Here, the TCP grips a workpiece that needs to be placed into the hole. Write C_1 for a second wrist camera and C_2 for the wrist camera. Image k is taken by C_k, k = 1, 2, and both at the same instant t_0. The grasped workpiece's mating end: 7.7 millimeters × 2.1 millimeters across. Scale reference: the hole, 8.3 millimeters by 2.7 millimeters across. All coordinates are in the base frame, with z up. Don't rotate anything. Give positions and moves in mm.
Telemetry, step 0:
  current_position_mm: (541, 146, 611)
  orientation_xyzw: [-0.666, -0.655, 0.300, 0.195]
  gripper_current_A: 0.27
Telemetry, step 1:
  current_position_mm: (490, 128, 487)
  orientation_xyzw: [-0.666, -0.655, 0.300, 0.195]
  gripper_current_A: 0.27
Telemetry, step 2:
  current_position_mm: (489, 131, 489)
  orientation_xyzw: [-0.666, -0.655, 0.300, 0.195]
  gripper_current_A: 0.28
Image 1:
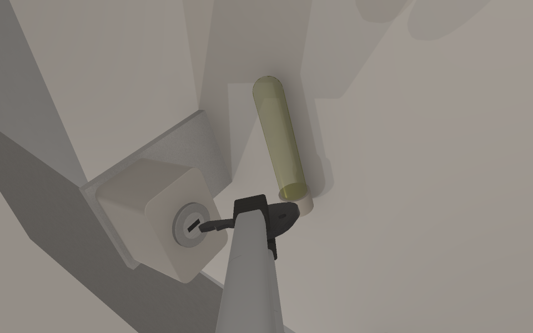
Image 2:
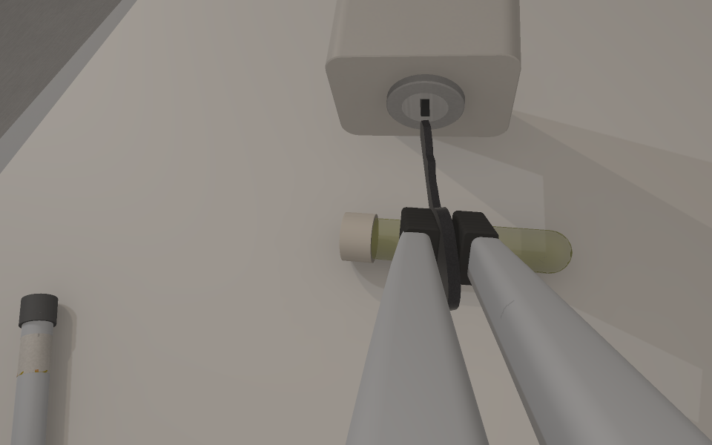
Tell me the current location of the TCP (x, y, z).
(489, 131, 489)
